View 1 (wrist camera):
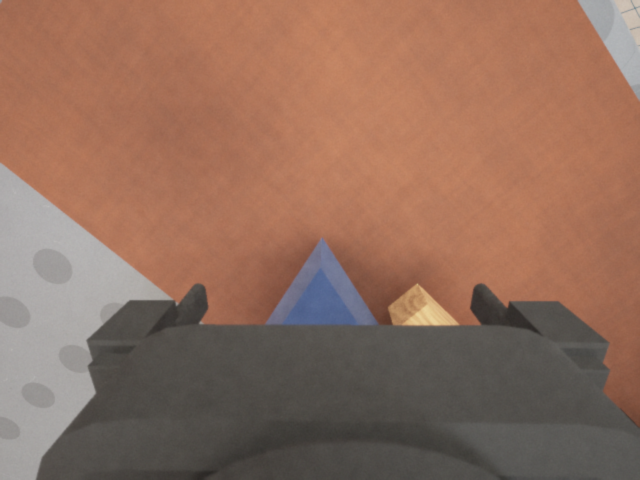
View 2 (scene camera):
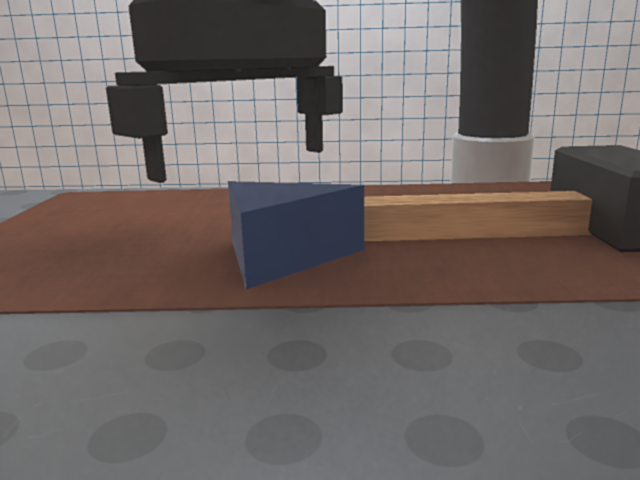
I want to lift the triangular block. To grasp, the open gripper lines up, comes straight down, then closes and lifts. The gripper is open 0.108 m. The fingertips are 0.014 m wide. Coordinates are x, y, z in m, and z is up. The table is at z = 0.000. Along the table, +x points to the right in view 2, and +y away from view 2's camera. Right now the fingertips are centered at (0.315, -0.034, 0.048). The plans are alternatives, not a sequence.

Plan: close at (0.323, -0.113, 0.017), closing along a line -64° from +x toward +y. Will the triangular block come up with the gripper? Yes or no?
No

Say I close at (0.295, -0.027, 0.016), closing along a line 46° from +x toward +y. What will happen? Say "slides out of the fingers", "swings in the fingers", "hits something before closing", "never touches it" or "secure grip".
never touches it

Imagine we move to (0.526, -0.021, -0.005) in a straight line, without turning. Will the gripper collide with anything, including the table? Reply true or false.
true

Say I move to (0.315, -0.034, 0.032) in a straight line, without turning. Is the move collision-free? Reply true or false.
true

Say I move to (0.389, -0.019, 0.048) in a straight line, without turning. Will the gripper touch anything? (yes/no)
no

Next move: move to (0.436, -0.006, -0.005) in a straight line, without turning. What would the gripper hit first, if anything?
The triangular block
